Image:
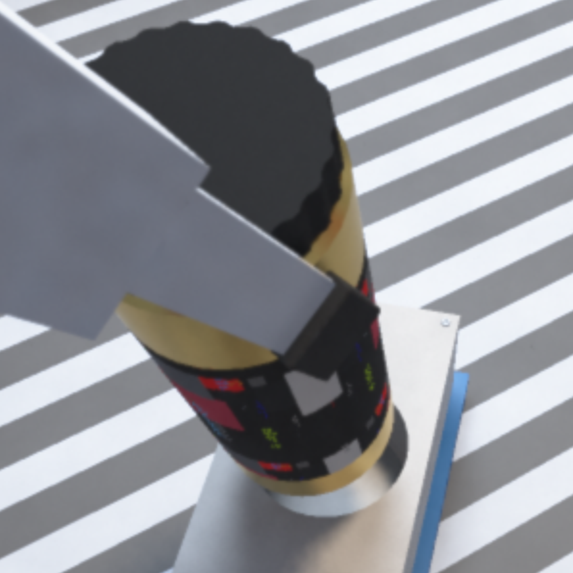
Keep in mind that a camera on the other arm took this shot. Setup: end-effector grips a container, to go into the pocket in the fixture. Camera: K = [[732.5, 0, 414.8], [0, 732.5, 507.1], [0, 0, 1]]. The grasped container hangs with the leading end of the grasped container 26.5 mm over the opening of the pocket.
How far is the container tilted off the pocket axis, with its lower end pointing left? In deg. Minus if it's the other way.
-5
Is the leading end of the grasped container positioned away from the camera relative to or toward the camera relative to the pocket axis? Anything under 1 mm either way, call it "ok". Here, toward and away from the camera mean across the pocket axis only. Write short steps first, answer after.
Lower end at (309, 417), pocket at (328, 443)
Gap along the axis ≈ 26.5 mm
Pushed straight in, it lands at (316, 451)
Its miss has a component of 5.5 px toward the camera
Scale that way ≈ 2.14 px/mm
Offset = 5.5 / 2.14 = 2.6 mm
=> Toward
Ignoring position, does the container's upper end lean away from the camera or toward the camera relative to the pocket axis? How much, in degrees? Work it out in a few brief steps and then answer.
Lower end at (309, 417)
50 mm back along its center line: (279, 350)
If it were straight, that would be at (289, 332)
The difference has a component of 14.6 px toward the camera
At about 2.61 px/mm, that's 14.6 / 2.61 = 5.6 mm
Its upper end leans asin(5.6 / 50) = 6° that way, so its lower end points away from the camera
=> 6 deg toward
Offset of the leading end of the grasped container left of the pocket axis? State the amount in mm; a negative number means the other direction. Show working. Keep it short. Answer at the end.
Lower end at (309, 417), pocket at (328, 443)
Gap along the axis ≈ 26.5 mm
Pushed straight in, it lands at (316, 451)
Its miss has a component of 13.2 px left
Scale that way ≈ 2.46 px/mm
Offset = 13.2 / 2.46 = 5.4 mm
=> +5.4
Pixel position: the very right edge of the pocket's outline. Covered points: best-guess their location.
(406, 427)
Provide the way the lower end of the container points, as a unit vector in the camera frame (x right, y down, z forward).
[0.05, 0.29, 0.96]
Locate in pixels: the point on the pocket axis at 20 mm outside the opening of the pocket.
(323, 417)
